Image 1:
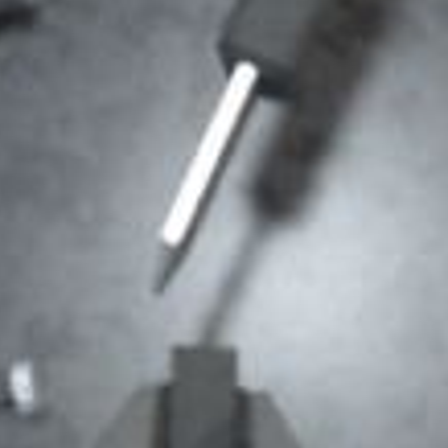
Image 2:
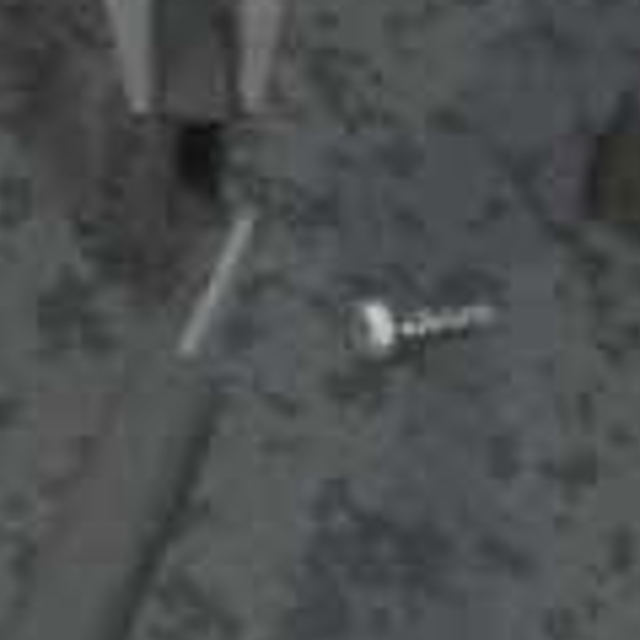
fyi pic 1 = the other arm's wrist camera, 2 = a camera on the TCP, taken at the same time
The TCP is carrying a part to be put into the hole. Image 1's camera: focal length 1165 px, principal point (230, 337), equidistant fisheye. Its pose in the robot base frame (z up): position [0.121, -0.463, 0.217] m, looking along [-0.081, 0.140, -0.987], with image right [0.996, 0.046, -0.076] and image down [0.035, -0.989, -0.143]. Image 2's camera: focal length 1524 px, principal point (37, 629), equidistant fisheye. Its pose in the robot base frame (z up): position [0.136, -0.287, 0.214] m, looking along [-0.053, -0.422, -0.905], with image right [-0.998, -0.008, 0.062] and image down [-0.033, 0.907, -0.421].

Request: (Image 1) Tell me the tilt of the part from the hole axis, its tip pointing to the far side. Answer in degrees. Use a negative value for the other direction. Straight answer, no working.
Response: 4
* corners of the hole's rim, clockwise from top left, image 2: (179, 123), (220, 123), (213, 216), (175, 216)
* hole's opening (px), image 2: (197, 171)
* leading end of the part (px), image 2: (253, 222)
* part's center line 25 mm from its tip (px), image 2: (201, 336)

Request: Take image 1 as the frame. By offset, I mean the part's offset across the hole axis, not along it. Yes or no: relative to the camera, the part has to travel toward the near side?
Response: Yes
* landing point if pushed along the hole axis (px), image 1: (152, 350)

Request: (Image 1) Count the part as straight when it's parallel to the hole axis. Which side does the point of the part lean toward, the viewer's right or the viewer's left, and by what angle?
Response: The viewer's left, 21°
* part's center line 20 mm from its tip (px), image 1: (208, 175)
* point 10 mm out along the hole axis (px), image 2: (201, 219)
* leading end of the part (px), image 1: (155, 294)
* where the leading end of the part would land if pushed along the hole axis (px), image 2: (249, 182)
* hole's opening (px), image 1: (205, 351)
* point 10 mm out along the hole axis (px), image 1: (207, 284)

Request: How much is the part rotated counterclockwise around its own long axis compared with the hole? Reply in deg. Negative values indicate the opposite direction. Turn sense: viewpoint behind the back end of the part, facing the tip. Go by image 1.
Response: -5

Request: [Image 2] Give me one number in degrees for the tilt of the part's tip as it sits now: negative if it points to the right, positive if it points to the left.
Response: -21°

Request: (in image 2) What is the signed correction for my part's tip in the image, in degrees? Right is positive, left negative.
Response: -21°
